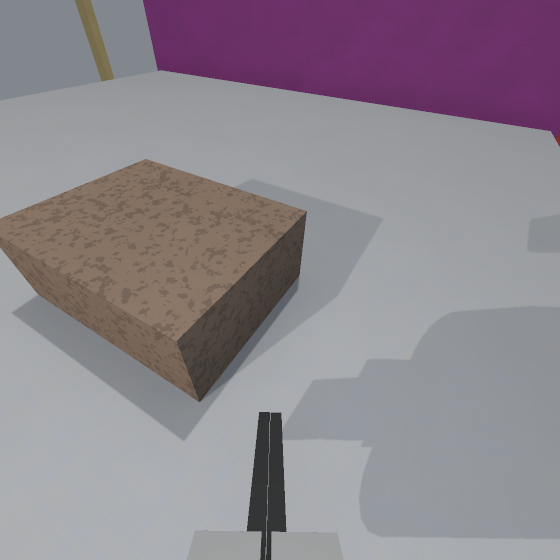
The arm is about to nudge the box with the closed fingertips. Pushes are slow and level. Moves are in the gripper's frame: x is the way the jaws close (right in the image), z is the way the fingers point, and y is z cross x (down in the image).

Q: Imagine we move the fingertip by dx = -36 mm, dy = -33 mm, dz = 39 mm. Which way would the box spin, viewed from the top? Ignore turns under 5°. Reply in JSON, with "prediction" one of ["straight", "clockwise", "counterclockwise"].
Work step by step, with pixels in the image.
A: The push goes from (269, 431) to (204, 328).
In the image, it goes mostly up.
The center of mass is at (166, 254). Projected to the push's height, it's at (172, 271).
The push's line passes through the center of mass.
Pushing up, through the center of mass, slides it with almost no turn.
Answer: {"prediction": "straight"}
